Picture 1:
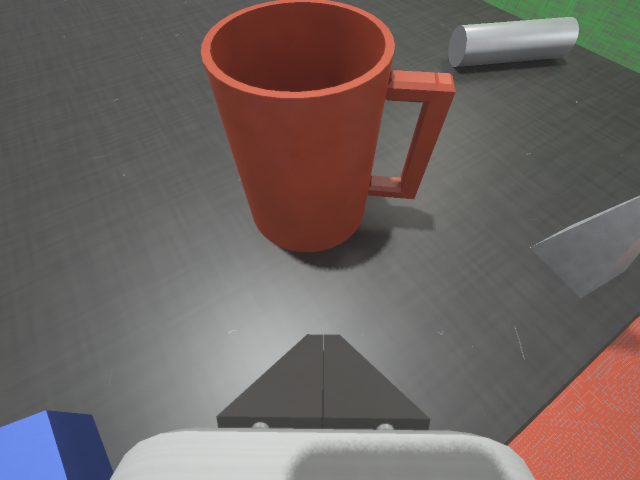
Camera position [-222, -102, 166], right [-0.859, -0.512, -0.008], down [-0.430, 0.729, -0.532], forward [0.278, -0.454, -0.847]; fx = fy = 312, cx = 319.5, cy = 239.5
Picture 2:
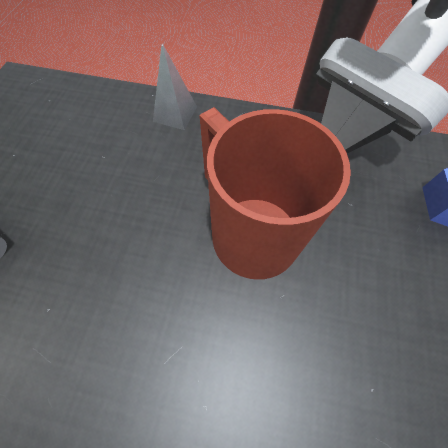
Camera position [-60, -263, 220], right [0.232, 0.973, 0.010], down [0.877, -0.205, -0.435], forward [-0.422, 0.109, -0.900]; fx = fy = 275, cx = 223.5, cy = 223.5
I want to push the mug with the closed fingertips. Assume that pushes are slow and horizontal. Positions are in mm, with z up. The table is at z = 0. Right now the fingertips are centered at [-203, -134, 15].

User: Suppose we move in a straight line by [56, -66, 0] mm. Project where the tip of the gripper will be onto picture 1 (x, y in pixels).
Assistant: [299, 203]

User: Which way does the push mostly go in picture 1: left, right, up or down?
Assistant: up

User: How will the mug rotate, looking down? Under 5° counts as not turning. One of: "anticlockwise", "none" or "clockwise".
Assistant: clockwise

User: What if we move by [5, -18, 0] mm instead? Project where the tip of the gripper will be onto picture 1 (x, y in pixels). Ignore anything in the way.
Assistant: [332, 307]

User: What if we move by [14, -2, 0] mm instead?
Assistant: [300, 325]
